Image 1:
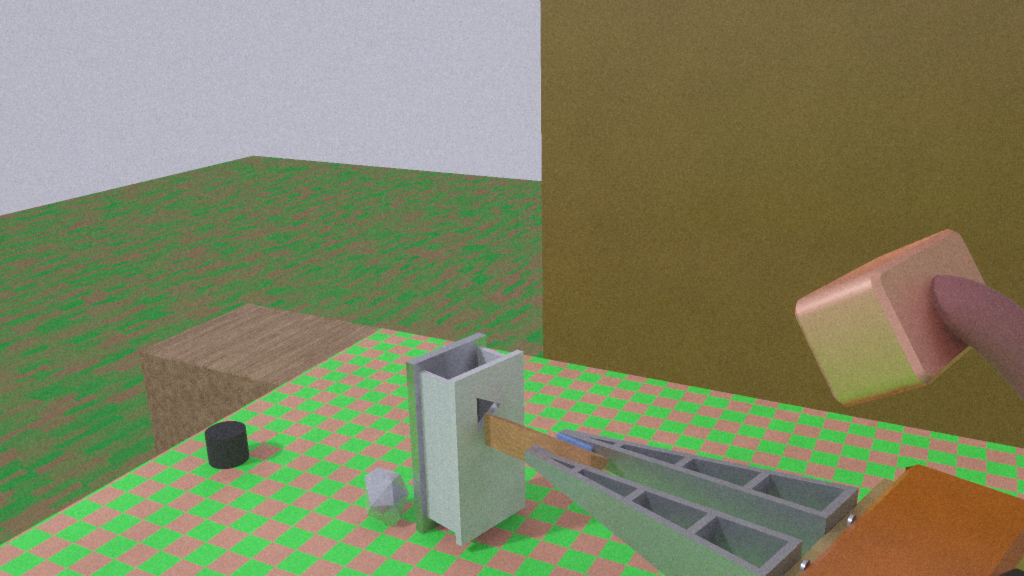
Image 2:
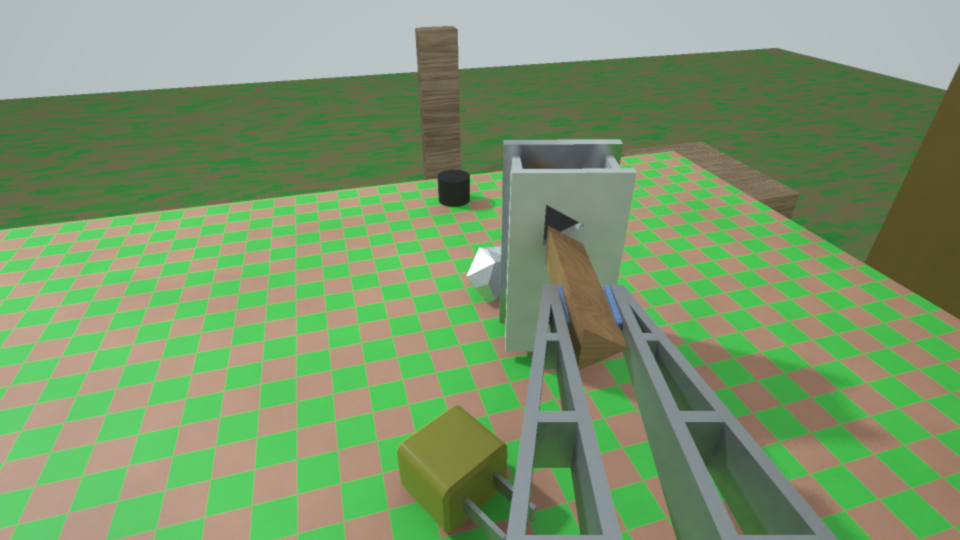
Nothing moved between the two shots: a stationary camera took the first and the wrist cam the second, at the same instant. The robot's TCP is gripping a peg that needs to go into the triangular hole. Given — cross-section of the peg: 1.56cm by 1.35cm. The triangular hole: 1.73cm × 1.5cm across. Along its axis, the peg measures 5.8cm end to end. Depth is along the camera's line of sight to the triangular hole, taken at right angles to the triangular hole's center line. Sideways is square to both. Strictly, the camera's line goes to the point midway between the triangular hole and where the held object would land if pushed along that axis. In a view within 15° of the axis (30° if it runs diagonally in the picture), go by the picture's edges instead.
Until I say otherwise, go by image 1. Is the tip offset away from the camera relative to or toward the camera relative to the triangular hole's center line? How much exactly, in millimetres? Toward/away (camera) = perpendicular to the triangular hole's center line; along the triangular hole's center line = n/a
Away, 3.8 mm
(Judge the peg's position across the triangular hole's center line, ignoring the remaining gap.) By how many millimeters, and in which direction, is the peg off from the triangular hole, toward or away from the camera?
3.8 mm away from the camera
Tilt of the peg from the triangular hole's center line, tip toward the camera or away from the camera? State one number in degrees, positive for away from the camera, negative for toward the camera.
-2
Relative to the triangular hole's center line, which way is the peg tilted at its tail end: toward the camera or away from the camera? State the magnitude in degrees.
Away, 2 degrees
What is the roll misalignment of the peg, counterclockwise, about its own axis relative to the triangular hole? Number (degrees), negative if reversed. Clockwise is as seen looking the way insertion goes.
0
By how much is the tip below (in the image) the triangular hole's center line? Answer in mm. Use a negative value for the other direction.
4.7
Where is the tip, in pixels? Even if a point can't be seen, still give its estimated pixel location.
(491, 425)
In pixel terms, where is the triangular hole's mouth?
(485, 411)
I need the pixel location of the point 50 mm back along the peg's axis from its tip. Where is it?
(581, 461)
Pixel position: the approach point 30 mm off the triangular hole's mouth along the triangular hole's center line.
(535, 432)
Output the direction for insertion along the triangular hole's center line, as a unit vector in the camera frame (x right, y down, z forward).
[-0.73, -0.21, 0.65]
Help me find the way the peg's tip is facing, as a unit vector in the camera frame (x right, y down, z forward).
[-0.76, -0.20, 0.62]
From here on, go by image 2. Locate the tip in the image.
(558, 244)
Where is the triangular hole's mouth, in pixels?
(557, 225)
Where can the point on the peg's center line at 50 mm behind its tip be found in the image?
(589, 331)
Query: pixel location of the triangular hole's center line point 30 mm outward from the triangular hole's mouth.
(571, 270)
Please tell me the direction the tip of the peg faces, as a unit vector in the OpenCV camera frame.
[-0.06, -0.54, 0.84]
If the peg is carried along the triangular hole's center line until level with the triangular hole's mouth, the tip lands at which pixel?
(557, 239)
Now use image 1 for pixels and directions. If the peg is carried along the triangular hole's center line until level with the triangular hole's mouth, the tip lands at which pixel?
(486, 423)
